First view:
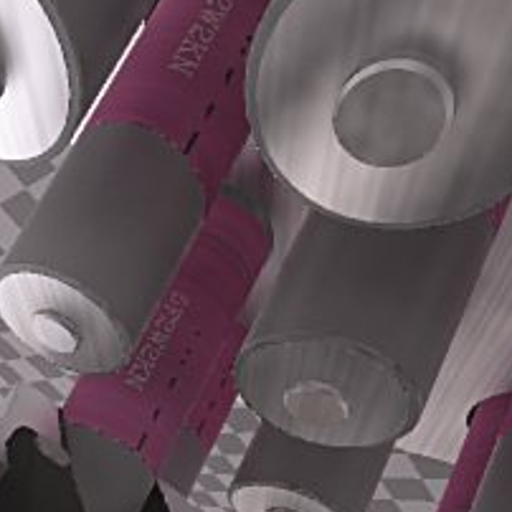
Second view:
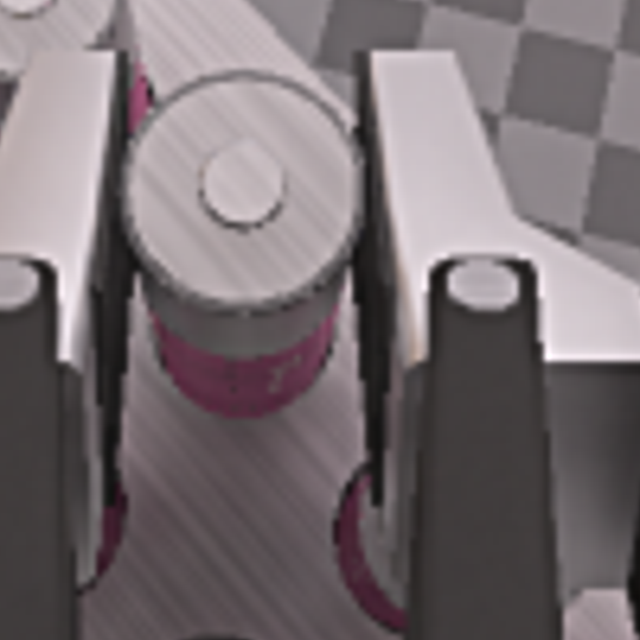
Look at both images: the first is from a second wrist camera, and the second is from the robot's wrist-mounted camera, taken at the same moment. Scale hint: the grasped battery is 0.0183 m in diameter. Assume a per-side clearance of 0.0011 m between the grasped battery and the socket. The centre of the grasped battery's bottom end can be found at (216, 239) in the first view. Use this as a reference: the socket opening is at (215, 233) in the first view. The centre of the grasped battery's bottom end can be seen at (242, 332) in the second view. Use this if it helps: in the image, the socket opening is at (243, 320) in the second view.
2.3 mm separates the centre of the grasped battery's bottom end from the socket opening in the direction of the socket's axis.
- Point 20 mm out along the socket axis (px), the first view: (166, 326)
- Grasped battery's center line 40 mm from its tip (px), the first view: (113, 435)
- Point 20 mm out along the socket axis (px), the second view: (243, 286)
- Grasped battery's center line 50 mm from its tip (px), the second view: (242, 232)
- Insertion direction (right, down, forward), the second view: [0.00, 0.41, 0.91]
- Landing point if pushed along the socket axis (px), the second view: (242, 336)
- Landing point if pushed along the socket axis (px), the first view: (221, 228)
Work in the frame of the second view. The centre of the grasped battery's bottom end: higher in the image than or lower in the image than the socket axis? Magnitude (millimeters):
Lower, 1.7 mm
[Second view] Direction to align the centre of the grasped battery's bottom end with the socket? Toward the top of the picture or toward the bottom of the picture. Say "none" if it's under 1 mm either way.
Up
